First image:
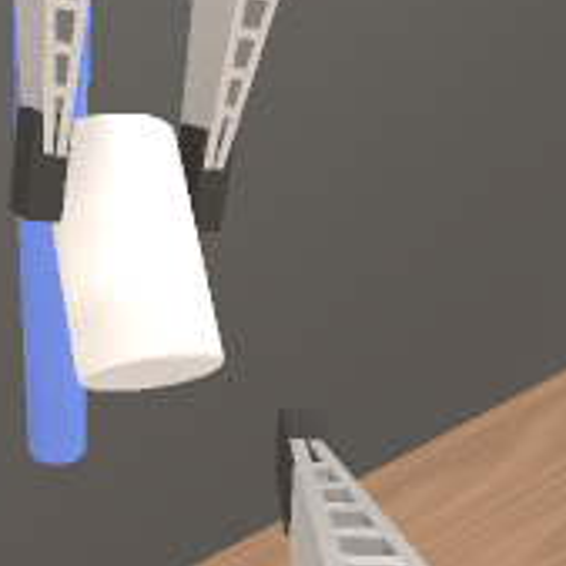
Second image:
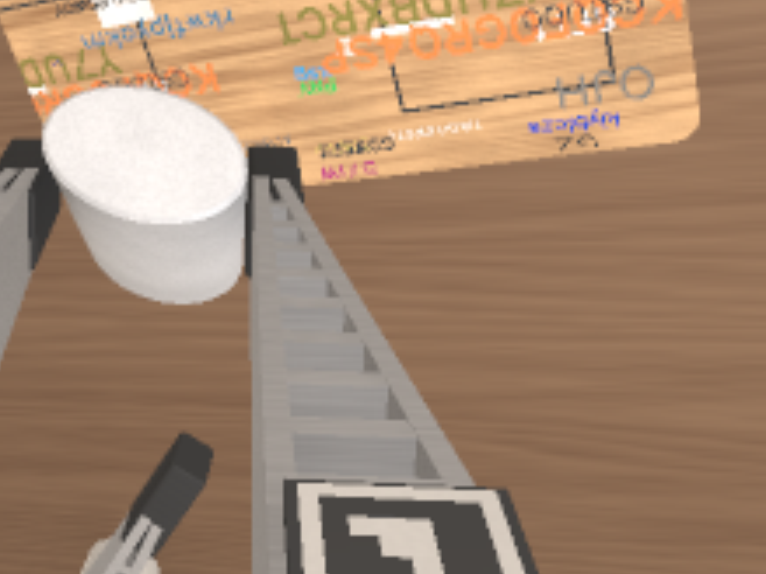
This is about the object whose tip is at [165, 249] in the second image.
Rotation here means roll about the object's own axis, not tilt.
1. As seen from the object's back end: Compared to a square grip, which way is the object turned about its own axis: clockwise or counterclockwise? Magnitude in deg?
Clockwise, 15 deg
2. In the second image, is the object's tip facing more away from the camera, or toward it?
Away
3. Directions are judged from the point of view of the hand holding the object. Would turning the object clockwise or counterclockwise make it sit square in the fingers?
Counterclockwise
